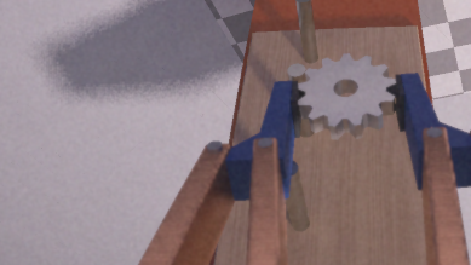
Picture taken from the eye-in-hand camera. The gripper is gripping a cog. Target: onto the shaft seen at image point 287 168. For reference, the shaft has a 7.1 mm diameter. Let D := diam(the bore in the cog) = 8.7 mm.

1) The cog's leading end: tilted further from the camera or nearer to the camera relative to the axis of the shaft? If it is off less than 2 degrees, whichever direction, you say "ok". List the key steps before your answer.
Leading end at [347, 101]
10 mm back along its center line: [345, 82]
If it were straight, that would be at [346, 82]
The difference has a component of 0.3 px further from the camera
At about 2.09 px/mm, that's 0.3 / 2.09 = 0.1 mm
Its tail end leans asin(0.1 / 10) = 1° that way, so its leading end points nearer to the camera
=> ok

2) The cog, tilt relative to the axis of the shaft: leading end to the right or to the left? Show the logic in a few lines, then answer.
Leading end at [347, 101]
10 mm back along its center line: [345, 82]
If it were straight, that would be at [346, 82]
The difference has a component of 1.2 px to the left
At about 2.89 px/mm, that's 1.2 / 2.89 = 0.4 mm
Its tail end leans asin(0.4 / 10) = 2° that way, so its leading end points to the right
=> right

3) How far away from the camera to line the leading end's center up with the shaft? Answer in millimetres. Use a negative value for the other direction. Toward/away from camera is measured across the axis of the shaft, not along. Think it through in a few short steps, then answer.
Leading end at [347, 101], shaft at [287, 168]
Gap along the axis ≈ 2.2 mm
Pushed straight on, it lands at [348, 105]
Its miss has a component of 53.4 px further from the camera
Scale that way ≈ 2.25 px/mm
Offset = 53.4 / 2.25 = 23.7 mm
=> -23.7

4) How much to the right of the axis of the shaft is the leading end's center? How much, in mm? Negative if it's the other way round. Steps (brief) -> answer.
Leading end at [347, 101], shaft at [287, 168]
Gap along the axis ≈ 2.2 mm
Pushed straight on, it lands at [348, 105]
Its miss has a component of 68.4 px to the right
Scale that way ≈ 2.88 px/mm
Offset = 68.4 / 2.88 = 23.8 mm
=> 23.8
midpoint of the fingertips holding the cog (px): [347, 95]
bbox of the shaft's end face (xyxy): [277, 159, 298, 177]
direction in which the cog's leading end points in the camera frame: [0.12, 0.66, 0.74]
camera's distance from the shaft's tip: 18.3 cm
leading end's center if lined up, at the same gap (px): [286, 164]
